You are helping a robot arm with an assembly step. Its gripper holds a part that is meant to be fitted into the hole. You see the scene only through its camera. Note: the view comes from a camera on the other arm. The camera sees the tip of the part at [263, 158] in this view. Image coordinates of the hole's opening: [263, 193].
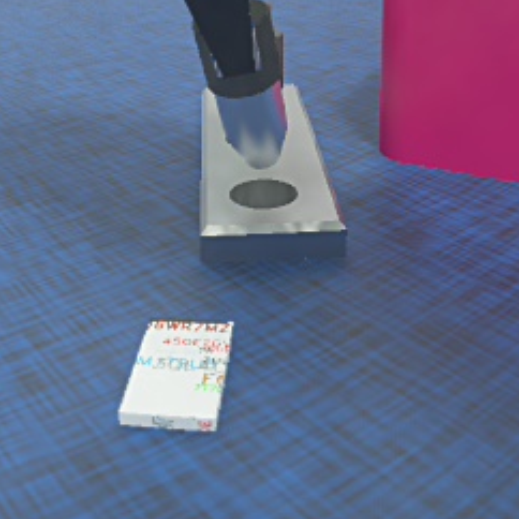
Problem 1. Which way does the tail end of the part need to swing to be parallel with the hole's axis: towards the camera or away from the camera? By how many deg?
away, 14°
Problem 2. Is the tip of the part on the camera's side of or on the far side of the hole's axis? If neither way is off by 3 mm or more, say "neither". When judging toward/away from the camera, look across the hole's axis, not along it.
neither
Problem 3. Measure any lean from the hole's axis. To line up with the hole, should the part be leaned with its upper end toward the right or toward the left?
Its upper end should be leaned toward the right.
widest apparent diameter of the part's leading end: 34 px
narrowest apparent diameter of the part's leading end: 20 px
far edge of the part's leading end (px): [262, 148]
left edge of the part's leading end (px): [246, 160]
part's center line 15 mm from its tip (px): [253, 114]
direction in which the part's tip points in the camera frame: [0.28, 0.82, 0.50]
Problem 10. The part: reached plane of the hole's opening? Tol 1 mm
no
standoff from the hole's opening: 11.7 mm
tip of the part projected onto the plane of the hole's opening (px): [263, 195]
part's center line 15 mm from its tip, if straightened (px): [262, 107]
